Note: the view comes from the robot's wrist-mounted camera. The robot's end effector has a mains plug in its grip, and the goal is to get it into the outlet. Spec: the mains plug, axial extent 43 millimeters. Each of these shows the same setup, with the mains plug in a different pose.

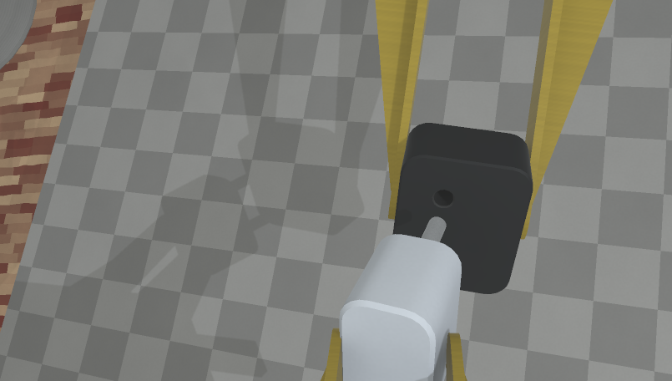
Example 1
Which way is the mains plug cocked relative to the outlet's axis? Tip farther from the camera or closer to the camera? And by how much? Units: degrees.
Farther, 1°

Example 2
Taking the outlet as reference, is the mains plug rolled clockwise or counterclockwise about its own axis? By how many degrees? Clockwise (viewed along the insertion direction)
Counterclockwise, 5°

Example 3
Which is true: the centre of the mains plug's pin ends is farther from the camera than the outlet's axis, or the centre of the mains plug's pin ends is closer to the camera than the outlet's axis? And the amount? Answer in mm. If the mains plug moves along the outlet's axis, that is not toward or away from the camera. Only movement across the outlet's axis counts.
0.0 mm

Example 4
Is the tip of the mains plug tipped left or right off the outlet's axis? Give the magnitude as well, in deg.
Right, 11°
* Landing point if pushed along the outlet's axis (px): [438, 228]

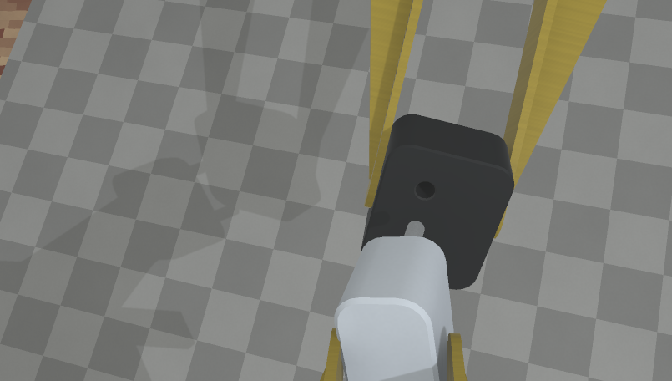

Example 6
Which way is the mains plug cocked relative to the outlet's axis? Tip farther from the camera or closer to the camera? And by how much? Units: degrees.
Farther, 5°

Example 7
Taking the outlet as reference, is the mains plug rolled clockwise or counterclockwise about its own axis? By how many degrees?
Counterclockwise, 22°

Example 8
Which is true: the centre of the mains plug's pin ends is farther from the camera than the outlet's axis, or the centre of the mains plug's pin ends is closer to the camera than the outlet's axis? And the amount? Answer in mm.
Farther, 4.6 mm

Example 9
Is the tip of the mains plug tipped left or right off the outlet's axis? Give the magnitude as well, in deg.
Right, 7°
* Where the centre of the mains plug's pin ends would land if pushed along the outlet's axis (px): [421, 233]

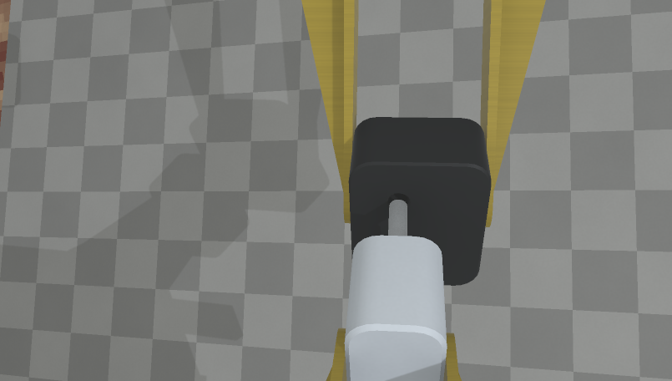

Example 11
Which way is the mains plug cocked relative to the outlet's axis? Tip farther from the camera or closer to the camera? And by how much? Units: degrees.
0°

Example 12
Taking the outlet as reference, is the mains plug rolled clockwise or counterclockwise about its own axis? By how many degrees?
0°

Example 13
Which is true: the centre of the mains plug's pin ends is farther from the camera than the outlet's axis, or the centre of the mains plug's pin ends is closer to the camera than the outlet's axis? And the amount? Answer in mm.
Farther, 0.3 mm

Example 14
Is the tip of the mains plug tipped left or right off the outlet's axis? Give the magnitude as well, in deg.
0°
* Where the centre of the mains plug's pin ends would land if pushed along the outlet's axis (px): [397, 231]
